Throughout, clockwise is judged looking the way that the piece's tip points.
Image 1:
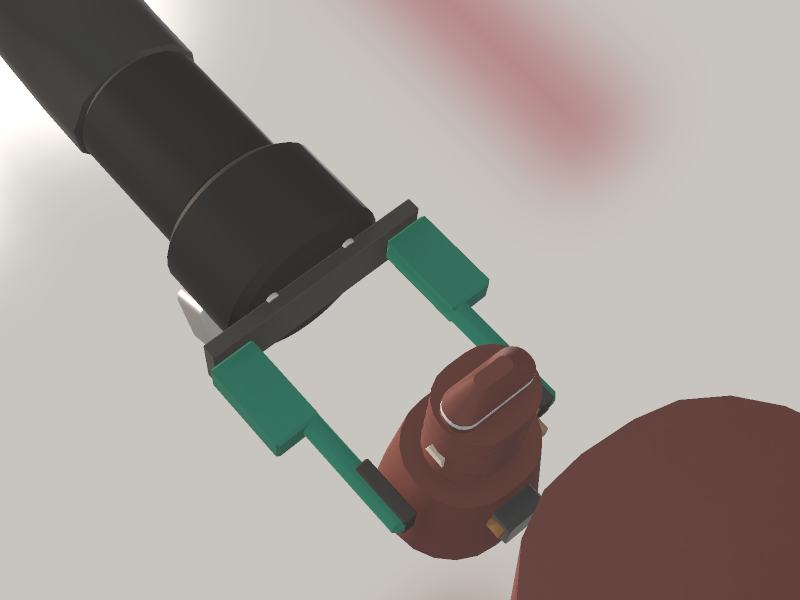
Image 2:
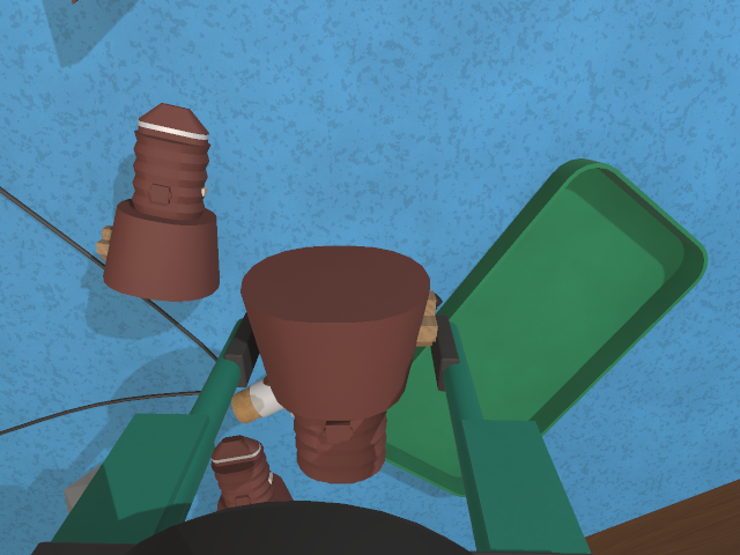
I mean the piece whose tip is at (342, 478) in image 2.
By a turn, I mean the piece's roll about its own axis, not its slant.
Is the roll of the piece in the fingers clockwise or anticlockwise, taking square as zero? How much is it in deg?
Anticlockwise, 2 degrees
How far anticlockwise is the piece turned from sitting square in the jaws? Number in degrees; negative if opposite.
2
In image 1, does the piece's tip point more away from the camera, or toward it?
Toward
